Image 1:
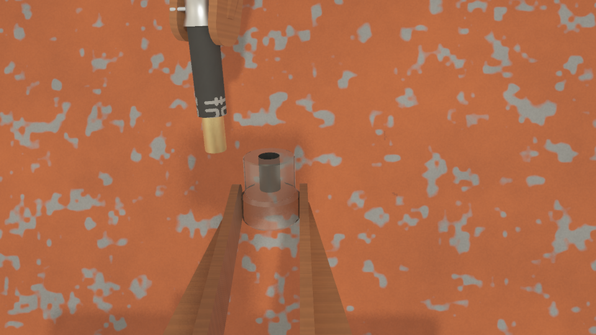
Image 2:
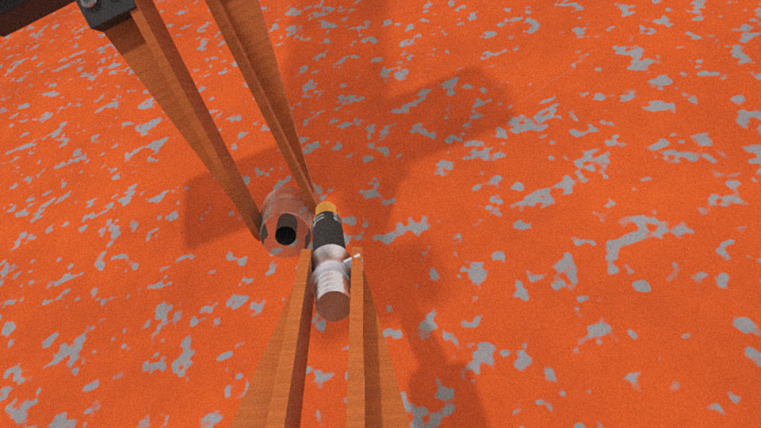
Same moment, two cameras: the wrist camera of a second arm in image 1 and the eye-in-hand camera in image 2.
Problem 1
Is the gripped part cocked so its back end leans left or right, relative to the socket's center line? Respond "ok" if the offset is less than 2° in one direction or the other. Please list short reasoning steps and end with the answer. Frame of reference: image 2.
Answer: Tip at (325, 210)
50 mm back along its center line: (332, 282)
If it were straight, that would be at (327, 283)
The difference has a component of 4.3 px right
At about 3.97 px/mm, that's 4.3 / 3.97 = 1.1 mm
Its back end leans asin(1.1 / 50) = 1° that way, so its tip points left
Answer: ok
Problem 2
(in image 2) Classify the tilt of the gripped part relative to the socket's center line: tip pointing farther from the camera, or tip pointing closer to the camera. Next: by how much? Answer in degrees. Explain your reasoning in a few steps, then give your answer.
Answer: If it were straight, the gripped part would be seen about 21° from end-on
It's seen about 21° from end-on
Its back end leans 21 - 21 = 0°
Answer: 0°
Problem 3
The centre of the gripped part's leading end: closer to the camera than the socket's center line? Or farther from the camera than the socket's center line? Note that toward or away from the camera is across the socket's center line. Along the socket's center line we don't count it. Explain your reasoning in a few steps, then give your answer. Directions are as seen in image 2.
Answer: Image 2: tip at (325, 210), socket at (285, 235)
Image 1: tip at (216, 150), socket at (268, 155)
Let g be the gap along the axis, d the offset away from image 2's camera, and s the offset to the right in image 2
s ≈ 13.1 mm
In image 2 it looks -10.1 mm out along the axis: 0.41 g + 0.91 d - 0.07 s = -10.1
In image 1 it looks 2.6 mm out along the axis: 0.94 g + 0.27 d + 0.19 s = 2.6
Solving: g = 3.5 mm, d = -11.7 mm
Answer: Closer
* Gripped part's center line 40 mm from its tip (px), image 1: (202, 23)
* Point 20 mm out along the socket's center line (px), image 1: (266, 97)
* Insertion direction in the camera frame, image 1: [0.02, 0.94, 0.35]
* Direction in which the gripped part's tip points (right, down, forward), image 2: [-0.12, -0.36, 0.92]
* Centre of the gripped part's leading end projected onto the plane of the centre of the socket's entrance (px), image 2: (325, 207)
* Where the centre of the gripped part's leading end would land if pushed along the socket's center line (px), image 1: (216, 159)
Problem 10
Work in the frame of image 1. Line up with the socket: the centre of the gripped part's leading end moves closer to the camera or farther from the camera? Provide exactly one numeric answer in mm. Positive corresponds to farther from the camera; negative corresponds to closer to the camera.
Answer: 0.9
